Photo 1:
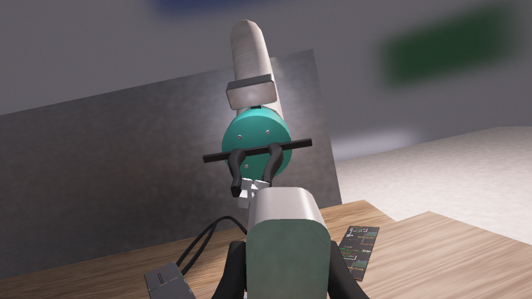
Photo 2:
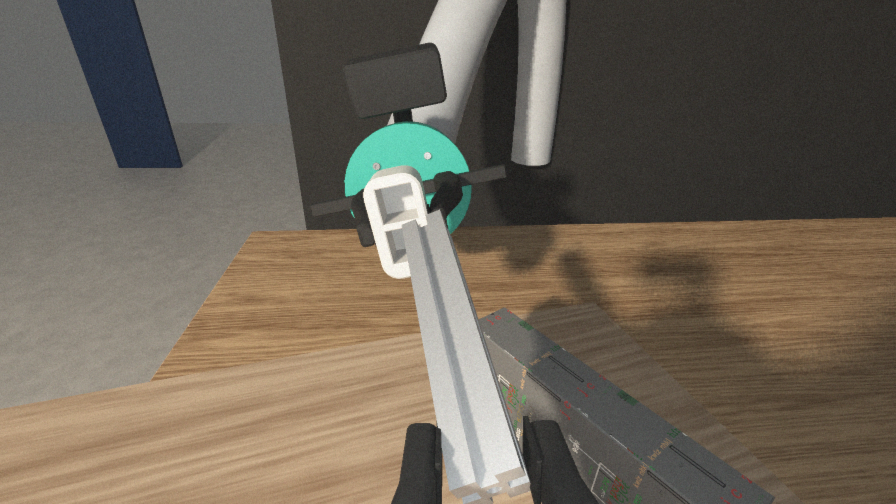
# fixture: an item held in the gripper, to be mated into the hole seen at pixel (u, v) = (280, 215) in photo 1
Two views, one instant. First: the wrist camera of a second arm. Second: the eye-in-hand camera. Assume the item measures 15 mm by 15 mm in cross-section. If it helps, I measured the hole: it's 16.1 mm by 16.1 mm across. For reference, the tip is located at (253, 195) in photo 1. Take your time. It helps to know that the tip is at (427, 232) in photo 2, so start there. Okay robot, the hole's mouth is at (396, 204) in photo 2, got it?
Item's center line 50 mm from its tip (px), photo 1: (252, 190)
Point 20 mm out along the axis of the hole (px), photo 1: (278, 194)
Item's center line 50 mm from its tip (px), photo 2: (454, 336)
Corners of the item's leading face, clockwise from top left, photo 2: (401, 224), (439, 209), (452, 239), (416, 253)
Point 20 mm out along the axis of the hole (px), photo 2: (393, 216)
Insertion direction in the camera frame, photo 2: [-0.06, -0.35, 0.94]
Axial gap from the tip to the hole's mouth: 31.7 mm
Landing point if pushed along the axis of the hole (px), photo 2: (426, 211)
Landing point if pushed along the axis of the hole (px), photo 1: (250, 228)
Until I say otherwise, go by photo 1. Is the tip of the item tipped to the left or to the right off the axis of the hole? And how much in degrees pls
Right, 4°
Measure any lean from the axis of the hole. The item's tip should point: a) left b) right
a
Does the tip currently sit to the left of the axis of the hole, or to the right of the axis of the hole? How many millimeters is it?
Left, 12.3 mm
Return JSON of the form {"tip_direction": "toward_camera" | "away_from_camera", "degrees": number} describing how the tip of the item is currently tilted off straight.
{"tip_direction": "toward_camera", "degrees": 21}
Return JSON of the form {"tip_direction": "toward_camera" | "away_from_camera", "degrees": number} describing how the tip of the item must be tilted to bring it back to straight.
{"tip_direction": "away_from_camera", "degrees": 21}
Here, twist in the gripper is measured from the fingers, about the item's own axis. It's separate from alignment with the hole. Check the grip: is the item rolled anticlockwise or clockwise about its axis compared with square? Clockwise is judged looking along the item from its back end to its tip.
Anticlockwise
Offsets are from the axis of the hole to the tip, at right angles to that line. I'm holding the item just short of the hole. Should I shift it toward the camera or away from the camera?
I should shift it toward the camera.
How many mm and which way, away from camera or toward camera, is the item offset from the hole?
5.6 mm away from the camera.
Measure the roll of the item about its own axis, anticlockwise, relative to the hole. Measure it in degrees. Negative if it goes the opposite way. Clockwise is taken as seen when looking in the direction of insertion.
10
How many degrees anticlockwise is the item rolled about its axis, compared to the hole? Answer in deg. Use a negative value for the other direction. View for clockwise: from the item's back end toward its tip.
10
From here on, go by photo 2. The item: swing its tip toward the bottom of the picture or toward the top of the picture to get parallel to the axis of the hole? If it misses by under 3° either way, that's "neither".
Down
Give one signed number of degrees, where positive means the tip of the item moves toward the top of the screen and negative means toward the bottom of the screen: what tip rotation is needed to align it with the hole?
-20
